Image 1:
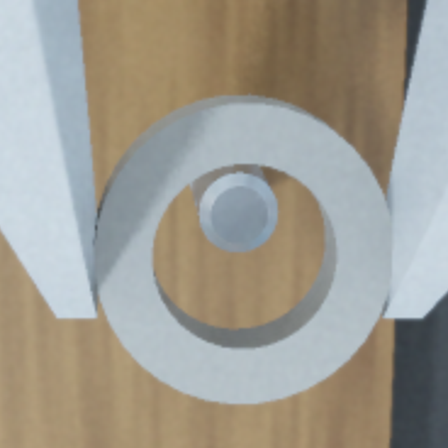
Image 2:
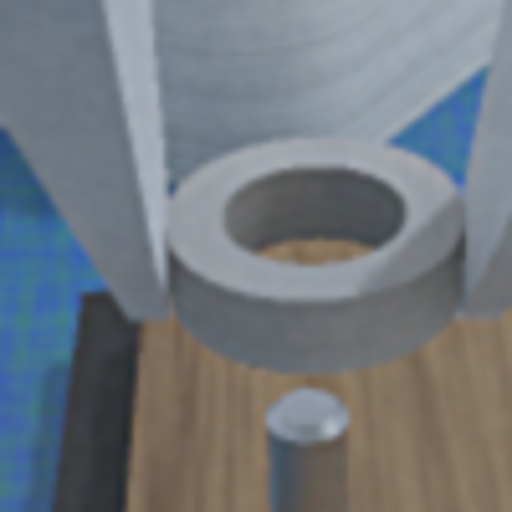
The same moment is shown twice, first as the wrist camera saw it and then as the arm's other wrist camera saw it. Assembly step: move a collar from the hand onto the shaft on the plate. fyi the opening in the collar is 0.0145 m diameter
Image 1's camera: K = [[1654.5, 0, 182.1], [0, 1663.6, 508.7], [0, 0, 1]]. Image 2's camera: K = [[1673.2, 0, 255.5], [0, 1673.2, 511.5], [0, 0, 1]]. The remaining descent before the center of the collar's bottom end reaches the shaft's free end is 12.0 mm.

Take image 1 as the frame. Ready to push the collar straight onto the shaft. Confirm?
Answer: Yes. It's lined up and straight, so slide it straight on.
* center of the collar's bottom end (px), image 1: [237, 241]
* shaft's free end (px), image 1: [239, 215]
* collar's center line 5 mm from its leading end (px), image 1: [242, 253]
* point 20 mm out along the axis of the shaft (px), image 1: [259, 266]
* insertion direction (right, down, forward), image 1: [-0.04, -0.36, 0.93]
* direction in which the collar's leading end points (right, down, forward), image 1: [-0.05, -0.33, 0.94]
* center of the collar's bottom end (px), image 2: [316, 288]
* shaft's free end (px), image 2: [306, 407]
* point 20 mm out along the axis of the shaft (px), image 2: [300, 200]
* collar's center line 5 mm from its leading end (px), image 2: [315, 235]
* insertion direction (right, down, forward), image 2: [0.04, 0.76, 0.64]
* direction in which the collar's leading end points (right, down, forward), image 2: [0.05, 0.74, 0.67]
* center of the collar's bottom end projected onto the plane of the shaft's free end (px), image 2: [319, 408]
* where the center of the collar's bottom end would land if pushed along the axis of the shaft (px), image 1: [227, 212]
